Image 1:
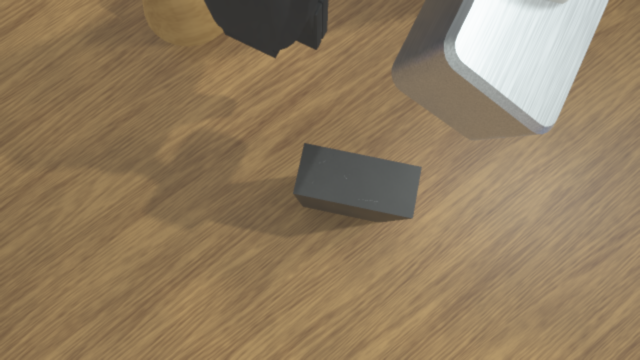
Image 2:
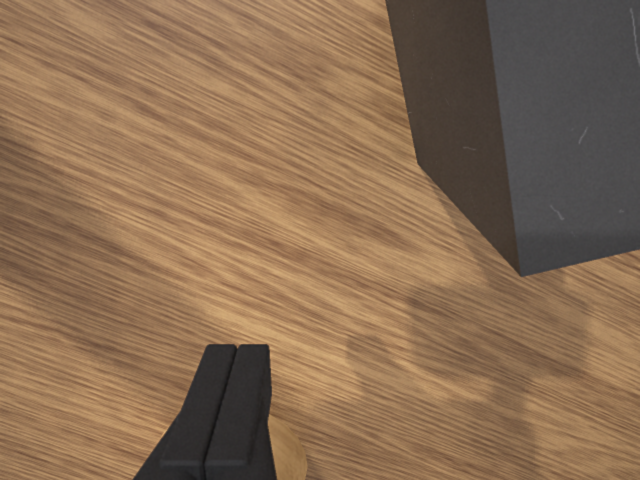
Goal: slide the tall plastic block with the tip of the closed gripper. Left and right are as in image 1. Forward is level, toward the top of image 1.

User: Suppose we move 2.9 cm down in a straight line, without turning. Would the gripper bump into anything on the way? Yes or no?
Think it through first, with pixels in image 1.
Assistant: Path of the gripper's tip: [310, 34] to [311, 60]
Height above the table: 9.5 cm to 6.6 cm
Nothing is in the way.
Answer: No
